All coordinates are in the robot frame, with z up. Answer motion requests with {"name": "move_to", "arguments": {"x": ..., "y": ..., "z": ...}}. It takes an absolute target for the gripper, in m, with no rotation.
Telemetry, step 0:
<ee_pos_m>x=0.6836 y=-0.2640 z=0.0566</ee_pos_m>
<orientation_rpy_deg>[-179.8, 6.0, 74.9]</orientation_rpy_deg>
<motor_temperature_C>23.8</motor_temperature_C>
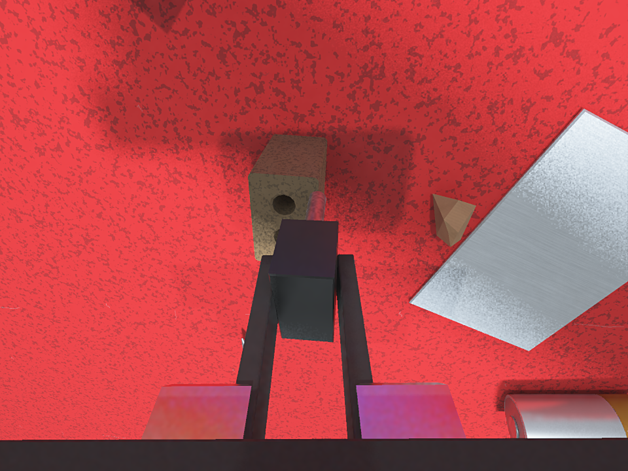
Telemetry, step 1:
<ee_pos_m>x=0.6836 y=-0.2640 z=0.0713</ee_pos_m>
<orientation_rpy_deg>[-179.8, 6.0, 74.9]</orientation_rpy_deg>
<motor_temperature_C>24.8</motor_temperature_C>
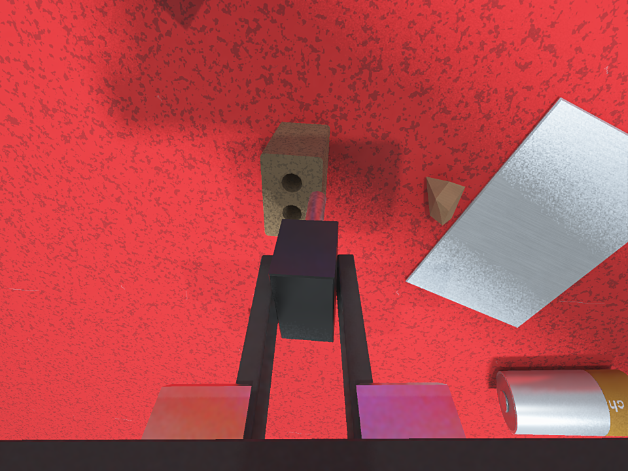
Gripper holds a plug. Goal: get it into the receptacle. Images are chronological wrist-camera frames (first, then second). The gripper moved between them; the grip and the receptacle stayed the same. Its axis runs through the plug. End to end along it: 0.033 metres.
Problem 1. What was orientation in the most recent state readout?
[-179.8, 6.0, 74.9]
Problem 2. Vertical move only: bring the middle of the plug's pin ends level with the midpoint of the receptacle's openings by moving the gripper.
{"name": "move_to", "arguments": {"x": 0.6836, "y": -0.2640, "z": 0.0538}}
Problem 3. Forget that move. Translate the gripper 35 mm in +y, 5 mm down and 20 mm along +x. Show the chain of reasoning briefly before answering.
Now at x=0.6836 y=-0.2640 z=0.0713
Move by x=0.0200 y=0.0350 z=-0.0050
x: 0.6836 + 0.0200 = 0.7036
y: -0.2640 + 0.0350 = -0.2290
z: 0.0713 - 0.0050 = 0.0663
=> {"name": "move_to", "arguments": {"x": 0.7036, "y": -0.2290, "z": 0.0663}}
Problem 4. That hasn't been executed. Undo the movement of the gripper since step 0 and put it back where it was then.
{"name": "move_to", "arguments": {"x": 0.6836, "y": -0.2640, "z": 0.0566}}
